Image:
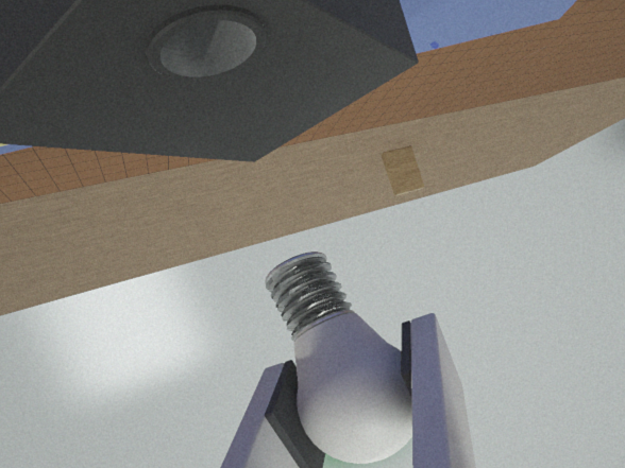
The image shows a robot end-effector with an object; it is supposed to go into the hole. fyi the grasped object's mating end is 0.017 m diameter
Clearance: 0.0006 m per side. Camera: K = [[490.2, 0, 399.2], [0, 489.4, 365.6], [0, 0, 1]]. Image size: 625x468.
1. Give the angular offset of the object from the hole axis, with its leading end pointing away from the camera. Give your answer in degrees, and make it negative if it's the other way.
15
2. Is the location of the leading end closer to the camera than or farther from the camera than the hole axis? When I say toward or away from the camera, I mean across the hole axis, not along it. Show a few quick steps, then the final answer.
Leading end at (295, 268), hole at (209, 51)
Gap along the axis ≈ 41.1 mm
Pushed straight in, it lands at (230, 97)
Its miss has a component of 49.8 px farther from the camera
Scale that way ≈ 2.39 px/mm
Offset = 49.8 / 2.39 = 20.8 mm
Answer: Farther
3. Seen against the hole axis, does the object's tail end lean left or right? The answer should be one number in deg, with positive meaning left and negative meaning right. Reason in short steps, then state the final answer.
Leading end at (295, 268)
50 mm back along its center line: (387, 452)
If it were straight, that would be at (364, 452)
The difference has a component of 20.4 px right
At about 4.05 px/mm, that's 20.4 / 4.05 = 5.0 mm
Its tail end leans asin(5.0 / 50) = 6° that way, so its leading end points left
Answer: -6
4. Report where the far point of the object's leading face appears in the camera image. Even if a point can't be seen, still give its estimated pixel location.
(299, 278)
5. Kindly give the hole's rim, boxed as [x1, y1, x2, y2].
[160, 20, 256, 76]
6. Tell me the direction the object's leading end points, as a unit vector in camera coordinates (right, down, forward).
[-0.46, -0.89, 0.08]
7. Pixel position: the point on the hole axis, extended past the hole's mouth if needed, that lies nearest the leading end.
(289, 260)
